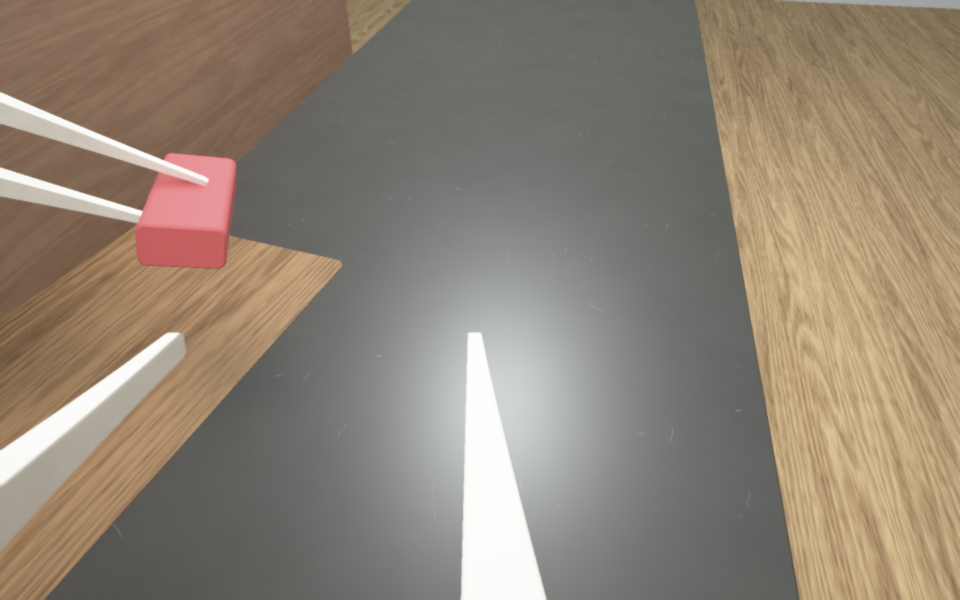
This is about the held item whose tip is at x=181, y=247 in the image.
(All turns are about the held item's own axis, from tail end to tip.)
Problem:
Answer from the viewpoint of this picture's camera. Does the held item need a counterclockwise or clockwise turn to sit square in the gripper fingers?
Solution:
clockwise
